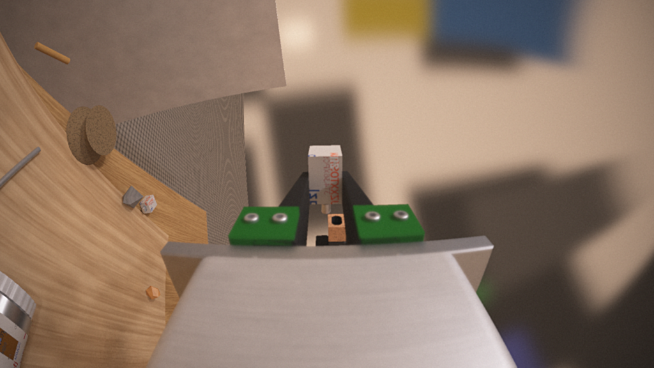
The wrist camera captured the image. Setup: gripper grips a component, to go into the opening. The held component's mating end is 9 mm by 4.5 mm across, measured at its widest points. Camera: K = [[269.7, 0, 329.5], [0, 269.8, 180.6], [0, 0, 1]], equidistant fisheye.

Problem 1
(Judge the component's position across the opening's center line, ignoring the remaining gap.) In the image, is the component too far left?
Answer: Yes
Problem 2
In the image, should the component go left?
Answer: No
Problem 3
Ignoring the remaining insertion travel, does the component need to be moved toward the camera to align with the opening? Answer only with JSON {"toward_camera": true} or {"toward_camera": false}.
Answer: {"toward_camera": false}
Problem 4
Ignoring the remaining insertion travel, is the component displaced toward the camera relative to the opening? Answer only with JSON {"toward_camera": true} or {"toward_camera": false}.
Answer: {"toward_camera": true}
